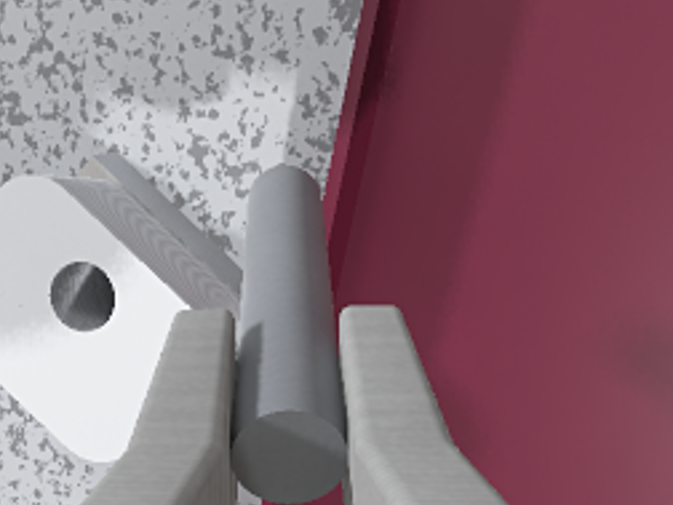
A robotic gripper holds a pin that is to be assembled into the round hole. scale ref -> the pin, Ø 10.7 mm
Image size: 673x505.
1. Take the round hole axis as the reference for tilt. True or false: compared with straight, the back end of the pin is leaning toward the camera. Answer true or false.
true
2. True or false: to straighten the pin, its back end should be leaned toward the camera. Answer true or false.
false
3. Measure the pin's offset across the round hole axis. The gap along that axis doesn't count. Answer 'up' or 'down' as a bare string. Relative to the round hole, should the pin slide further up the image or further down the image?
down
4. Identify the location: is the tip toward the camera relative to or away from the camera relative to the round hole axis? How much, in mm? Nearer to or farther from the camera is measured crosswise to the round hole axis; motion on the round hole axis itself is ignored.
toward, 39 mm
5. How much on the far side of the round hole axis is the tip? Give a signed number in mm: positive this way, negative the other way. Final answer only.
-39
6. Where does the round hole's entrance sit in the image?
[82, 297]
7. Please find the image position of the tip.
[285, 201]
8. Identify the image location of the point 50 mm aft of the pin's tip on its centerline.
[288, 393]
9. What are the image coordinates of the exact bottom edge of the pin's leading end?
[290, 235]
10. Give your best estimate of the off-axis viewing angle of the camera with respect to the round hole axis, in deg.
24 degrees
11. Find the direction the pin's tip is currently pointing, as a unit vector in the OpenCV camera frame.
[0.02, -0.59, 0.81]
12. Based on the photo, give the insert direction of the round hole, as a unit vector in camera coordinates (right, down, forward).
[0.22, -0.23, 0.95]
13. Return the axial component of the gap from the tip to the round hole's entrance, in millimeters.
11 mm
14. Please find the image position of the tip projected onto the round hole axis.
[54, 303]
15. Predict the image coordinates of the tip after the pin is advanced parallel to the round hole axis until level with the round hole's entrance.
[298, 201]
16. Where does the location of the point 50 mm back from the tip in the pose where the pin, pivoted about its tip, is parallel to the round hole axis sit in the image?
[177, 199]
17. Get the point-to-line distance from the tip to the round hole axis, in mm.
40 mm
